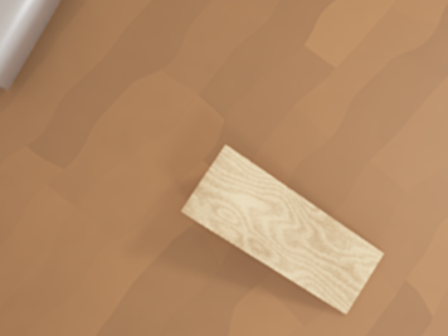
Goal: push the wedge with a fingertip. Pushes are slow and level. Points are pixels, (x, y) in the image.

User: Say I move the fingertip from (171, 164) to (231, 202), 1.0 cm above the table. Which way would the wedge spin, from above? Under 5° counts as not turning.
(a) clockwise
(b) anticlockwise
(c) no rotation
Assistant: c
